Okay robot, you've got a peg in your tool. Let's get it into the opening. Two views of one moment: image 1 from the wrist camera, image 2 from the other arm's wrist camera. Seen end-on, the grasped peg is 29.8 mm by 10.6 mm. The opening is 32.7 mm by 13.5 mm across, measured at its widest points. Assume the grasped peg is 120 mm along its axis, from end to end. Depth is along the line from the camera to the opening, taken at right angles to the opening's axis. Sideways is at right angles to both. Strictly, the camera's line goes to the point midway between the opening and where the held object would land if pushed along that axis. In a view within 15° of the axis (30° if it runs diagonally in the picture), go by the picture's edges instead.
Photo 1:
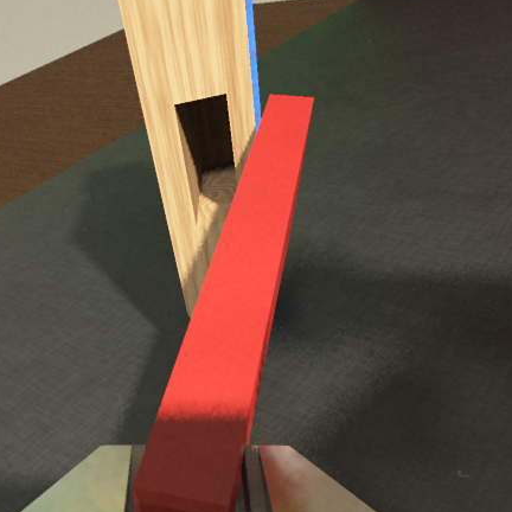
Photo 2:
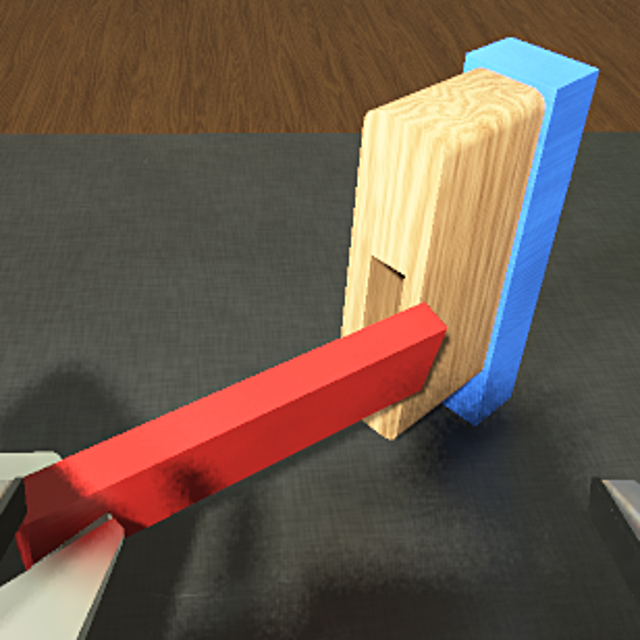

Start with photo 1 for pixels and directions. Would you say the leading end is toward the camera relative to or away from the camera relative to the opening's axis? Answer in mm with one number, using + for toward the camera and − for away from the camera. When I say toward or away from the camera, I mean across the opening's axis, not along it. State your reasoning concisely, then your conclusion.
Photo 1: leading end at [283, 158], opening at [210, 166]
Photo 2: leading end at [425, 345], opening at [382, 307]
Let g be the gap along the axis, d the offset away from photo 1's camera, and s the offset to the right in photo 1
s ≈ 19.6 mm
In photo 1 it looks -2.7 mm out along the axis: 0.35 g + 0.92 d - 0.16 s = -2.7
In photo 2 it looks -4.8 mm out along the axis: 0.78 g + 0.52 d - 0.35 s = -4.8
Solving: g = 3.1 mm, d = -0.7 mm
Final answer: 0.7
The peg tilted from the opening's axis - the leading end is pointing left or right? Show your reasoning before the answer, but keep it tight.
Leading end at [283, 158]
50 mm back along its center line: [256, 262]
If it were straight, that would be at [299, 252]
The difference has a component of 43.2 px left
At about 4.98 px/mm, that's 43.2 / 4.98 = 8.7 mm
Its rear end leans asin(8.7 / 50) = 10° that way, so its leading end points right
Final answer: right
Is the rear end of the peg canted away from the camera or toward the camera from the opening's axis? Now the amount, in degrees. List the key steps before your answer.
Leading end at [283, 158]
50 mm back along its center line: [256, 262]
If it were straight, that would be at [299, 252]
The difference has a component of 7.5 px away from the camera
At about 4.51 px/mm, that's 7.5 / 4.51 = 1.7 mm
Its rear end leans asin(1.7 / 50) = 2° that way, so its leading end points toward the camera
Final answer: away, 2°
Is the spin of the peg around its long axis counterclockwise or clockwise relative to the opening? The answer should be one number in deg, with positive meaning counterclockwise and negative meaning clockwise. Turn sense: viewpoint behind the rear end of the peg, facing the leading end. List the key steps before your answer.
Across its leading end, its midline runs from [266, 157] to [299, 160]
Matched to the opening, that would run from [266, 160] to [299, 156]
So it's rolled about 12° clockwise
Final answer: -12
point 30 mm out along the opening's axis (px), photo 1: [206, 215]
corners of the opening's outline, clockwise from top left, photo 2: [371, 254], [405, 275], [392, 358], [361, 336]
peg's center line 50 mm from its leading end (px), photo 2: [280, 413]
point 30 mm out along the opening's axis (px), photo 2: [312, 350]
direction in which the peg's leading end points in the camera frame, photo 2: [0.83, -0.30, 0.47]
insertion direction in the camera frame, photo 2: [0.72, -0.36, 0.60]
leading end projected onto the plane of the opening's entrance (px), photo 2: [431, 341]
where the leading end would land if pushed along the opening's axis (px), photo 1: [282, 154]
